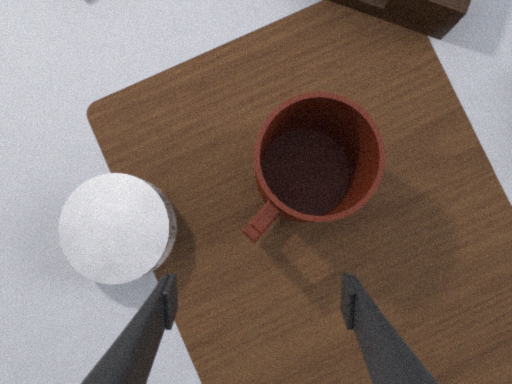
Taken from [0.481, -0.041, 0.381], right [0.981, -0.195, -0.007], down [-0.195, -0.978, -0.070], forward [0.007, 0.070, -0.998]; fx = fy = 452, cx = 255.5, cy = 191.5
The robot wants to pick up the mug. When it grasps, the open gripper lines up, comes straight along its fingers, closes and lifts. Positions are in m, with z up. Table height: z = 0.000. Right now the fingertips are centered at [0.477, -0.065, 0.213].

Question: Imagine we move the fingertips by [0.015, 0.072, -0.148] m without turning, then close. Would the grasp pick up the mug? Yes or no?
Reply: Yes
